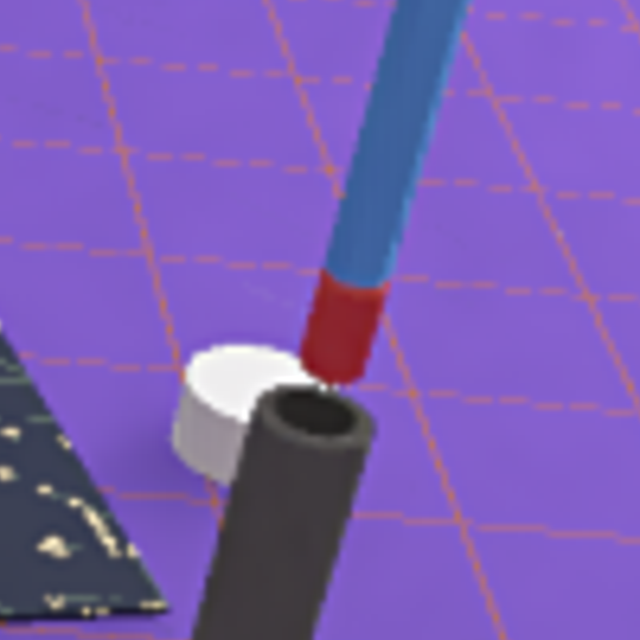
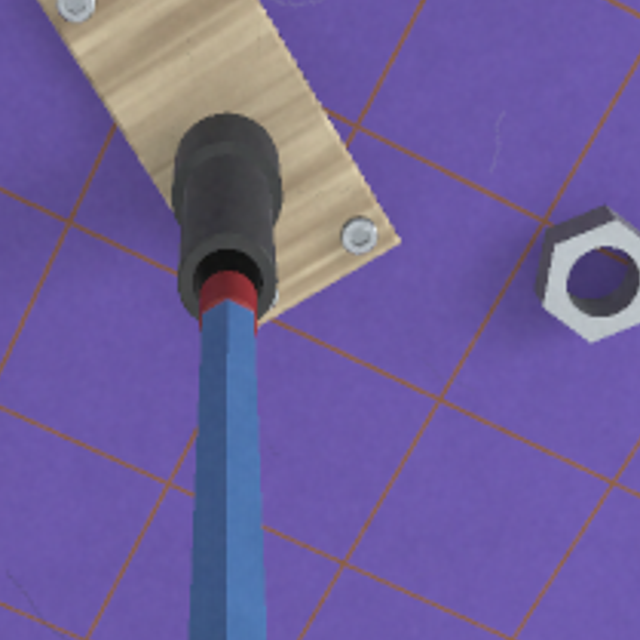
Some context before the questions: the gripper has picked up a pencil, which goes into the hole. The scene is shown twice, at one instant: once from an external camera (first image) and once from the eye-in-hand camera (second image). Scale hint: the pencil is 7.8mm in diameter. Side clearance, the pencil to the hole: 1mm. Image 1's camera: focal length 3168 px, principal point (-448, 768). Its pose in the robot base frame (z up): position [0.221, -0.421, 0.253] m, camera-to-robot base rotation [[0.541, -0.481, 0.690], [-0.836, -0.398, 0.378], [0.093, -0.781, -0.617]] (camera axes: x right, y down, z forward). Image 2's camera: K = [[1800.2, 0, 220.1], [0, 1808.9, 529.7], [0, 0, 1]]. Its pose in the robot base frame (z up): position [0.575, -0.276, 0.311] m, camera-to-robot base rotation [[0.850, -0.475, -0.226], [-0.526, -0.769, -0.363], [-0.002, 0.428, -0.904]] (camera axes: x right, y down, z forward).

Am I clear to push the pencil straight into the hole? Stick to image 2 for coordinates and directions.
Yes. It's lined up and straight, so slide it straight in.
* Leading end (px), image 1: (328, 373)
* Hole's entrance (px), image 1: (315, 413)
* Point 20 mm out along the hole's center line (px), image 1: (359, 258)
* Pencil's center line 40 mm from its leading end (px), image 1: (420, 45)
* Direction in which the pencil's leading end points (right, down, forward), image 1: [-0.09, 0.78, 0.62]
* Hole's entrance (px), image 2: (227, 283)
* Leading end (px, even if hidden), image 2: (228, 296)
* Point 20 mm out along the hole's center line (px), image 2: (227, 330)
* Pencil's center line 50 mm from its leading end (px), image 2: (228, 436)
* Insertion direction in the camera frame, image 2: [0.00, -0.43, 0.90]
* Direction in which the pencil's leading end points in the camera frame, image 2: [0.00, -0.43, 0.90]
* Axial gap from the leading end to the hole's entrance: 5.5 mm
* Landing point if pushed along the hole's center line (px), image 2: (228, 284)
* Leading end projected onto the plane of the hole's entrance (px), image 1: (316, 414)
